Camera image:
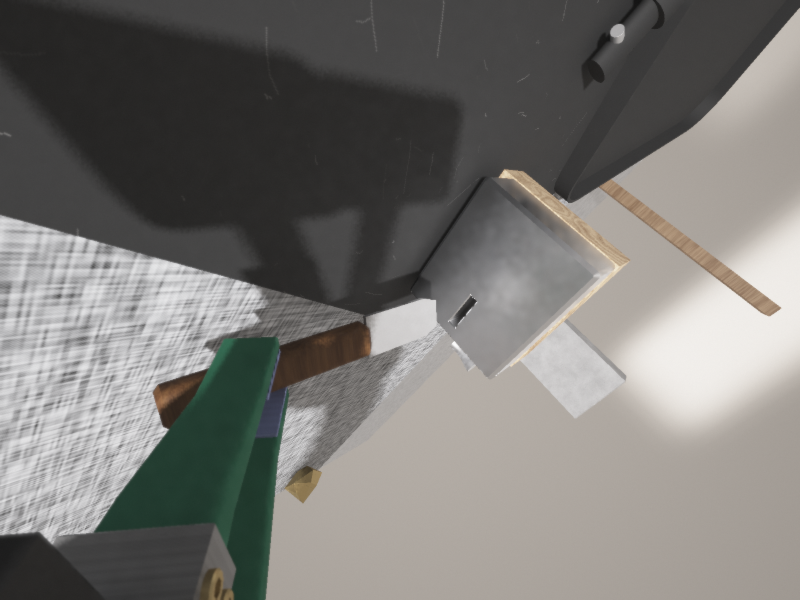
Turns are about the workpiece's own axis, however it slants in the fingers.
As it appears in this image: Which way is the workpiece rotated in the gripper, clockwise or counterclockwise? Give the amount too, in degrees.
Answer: 15° counterclockwise
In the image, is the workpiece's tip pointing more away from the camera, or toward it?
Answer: Away
